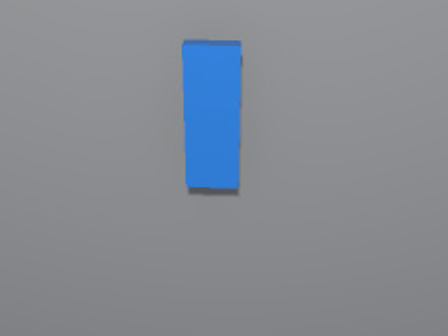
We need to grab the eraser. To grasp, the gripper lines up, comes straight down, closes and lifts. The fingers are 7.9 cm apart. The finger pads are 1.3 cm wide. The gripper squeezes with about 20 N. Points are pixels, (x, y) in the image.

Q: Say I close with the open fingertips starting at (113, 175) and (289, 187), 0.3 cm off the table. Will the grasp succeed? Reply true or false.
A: true
